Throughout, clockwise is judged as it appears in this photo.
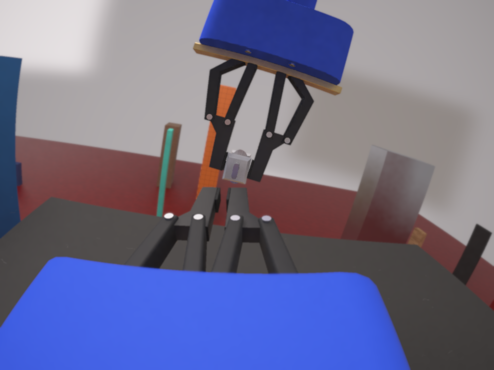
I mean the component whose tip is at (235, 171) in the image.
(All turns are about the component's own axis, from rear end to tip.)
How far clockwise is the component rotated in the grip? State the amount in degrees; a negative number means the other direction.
-4.1
